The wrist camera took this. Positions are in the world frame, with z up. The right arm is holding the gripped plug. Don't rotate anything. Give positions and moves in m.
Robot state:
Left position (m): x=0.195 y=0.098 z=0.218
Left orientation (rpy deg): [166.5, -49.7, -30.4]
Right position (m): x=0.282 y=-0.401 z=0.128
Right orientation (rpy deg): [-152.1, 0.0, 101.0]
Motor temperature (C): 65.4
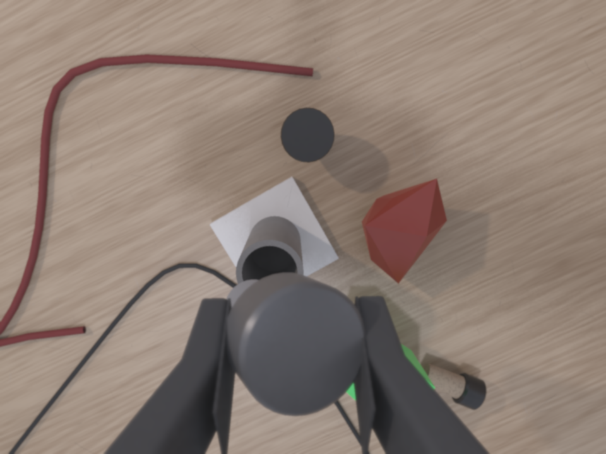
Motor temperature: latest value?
65.4 C
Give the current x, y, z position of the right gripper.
x=0.282 y=-0.401 z=0.128
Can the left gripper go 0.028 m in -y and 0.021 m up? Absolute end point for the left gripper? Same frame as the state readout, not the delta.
x=0.195 y=0.070 z=0.239
